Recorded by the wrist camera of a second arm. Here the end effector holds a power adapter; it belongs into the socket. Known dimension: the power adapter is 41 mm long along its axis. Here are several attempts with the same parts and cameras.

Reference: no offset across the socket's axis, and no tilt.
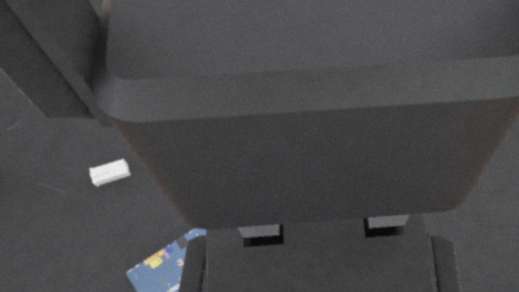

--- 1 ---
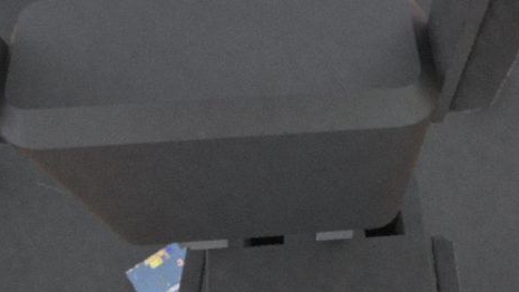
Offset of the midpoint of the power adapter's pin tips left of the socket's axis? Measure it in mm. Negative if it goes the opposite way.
9.4

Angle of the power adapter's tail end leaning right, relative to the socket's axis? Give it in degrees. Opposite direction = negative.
0

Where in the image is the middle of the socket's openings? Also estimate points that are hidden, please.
(323, 228)

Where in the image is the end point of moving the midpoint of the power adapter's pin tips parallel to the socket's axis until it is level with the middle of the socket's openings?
(272, 236)

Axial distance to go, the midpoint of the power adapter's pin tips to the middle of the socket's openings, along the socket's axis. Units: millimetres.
0.7 mm

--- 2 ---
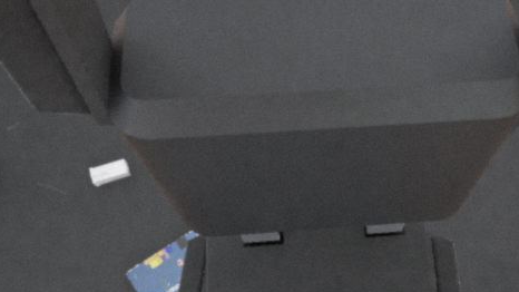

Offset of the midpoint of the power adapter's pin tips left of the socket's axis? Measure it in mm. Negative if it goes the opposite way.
0.2

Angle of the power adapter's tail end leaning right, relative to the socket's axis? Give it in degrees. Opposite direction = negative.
1

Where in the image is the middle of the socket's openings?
(323, 228)

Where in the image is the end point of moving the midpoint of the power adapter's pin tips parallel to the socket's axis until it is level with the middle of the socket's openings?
(322, 228)

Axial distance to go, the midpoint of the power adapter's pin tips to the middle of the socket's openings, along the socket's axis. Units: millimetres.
0.3 mm

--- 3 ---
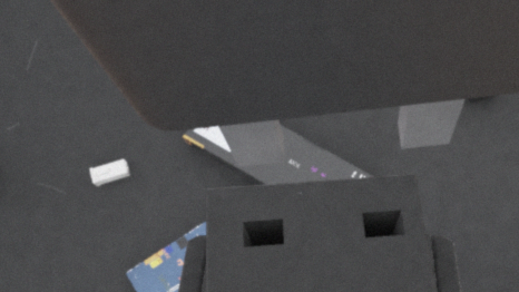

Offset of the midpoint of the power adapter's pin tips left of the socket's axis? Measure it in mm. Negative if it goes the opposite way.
-2.6

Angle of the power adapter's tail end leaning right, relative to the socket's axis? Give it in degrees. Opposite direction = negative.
-4

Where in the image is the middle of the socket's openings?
(323, 228)

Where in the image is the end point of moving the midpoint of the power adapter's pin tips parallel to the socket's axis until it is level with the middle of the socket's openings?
(338, 215)

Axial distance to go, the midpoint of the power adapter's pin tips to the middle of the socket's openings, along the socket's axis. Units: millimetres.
21.2 mm

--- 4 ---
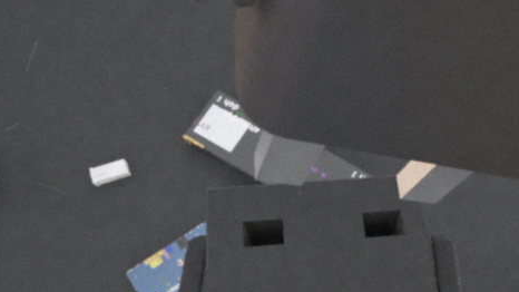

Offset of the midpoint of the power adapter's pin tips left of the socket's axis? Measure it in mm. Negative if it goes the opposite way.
-4.0

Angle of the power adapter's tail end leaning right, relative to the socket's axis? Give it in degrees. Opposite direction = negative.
21

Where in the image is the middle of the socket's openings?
(323, 228)

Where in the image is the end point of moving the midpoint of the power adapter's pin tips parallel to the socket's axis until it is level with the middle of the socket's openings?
(345, 229)

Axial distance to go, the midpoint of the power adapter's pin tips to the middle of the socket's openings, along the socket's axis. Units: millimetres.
16.1 mm

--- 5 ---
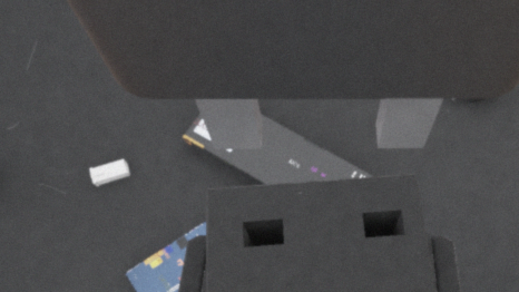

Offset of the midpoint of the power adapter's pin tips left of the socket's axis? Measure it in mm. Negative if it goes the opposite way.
0.3

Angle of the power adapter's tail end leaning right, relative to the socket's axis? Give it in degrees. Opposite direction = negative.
1

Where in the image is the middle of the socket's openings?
(323, 228)

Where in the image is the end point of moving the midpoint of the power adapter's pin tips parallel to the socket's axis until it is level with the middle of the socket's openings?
(321, 208)

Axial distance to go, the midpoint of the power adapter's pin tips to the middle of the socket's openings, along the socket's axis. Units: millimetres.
20.8 mm

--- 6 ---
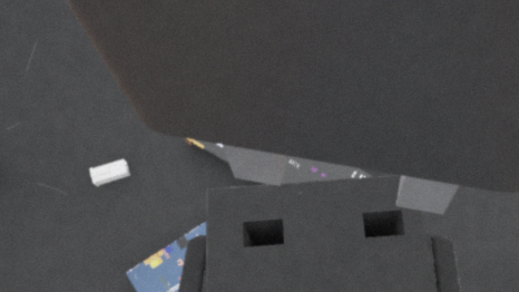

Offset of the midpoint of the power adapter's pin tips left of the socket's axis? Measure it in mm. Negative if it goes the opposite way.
-2.5

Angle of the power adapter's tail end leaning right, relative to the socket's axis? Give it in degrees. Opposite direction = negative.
0

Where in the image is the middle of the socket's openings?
(323, 228)

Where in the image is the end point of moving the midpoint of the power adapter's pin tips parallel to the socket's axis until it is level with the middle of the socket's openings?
(337, 241)

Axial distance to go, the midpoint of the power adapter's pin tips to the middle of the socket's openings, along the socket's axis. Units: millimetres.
19.5 mm
